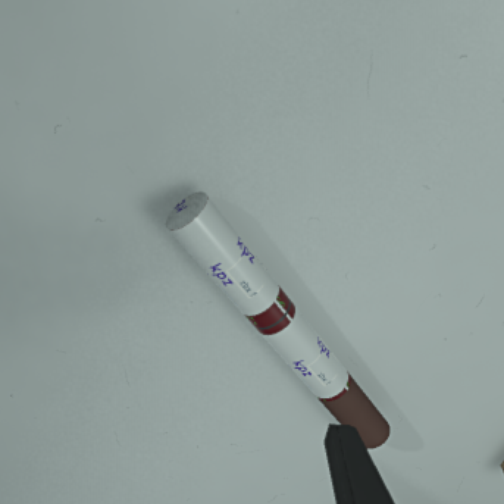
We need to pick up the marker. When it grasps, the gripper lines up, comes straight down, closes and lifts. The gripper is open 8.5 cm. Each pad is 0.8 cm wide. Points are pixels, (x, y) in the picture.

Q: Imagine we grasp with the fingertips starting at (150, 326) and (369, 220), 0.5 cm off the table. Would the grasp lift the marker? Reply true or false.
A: true
